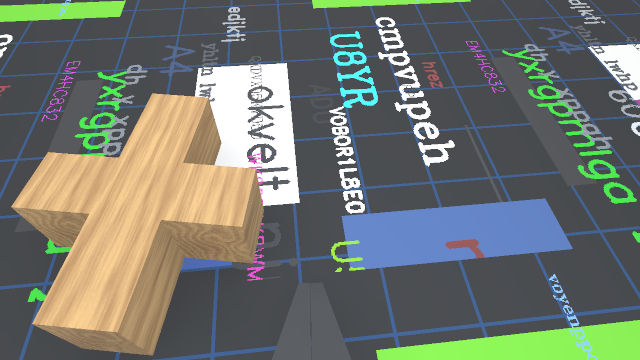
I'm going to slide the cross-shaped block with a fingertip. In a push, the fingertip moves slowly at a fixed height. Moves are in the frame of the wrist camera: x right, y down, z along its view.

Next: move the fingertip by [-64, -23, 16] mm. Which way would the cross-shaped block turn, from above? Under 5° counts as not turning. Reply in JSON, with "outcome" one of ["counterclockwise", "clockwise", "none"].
{"outcome": "none"}
